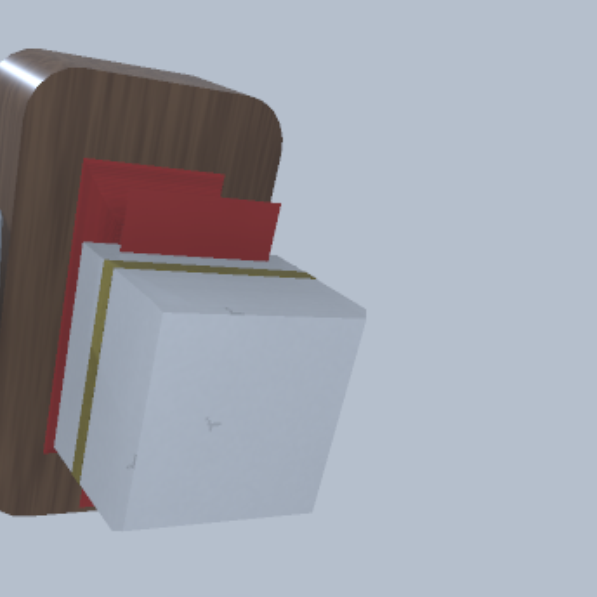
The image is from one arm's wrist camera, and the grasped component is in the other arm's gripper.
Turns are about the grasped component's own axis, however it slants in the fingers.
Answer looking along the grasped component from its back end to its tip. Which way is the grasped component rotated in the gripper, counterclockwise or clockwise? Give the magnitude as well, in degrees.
Clockwise, 6°
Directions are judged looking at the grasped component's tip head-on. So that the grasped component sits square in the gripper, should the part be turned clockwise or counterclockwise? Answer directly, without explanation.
Clockwise
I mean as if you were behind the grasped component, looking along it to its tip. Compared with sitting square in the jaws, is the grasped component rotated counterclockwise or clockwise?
Clockwise
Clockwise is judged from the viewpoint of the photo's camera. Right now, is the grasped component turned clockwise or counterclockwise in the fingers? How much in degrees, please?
Counterclockwise, 6°
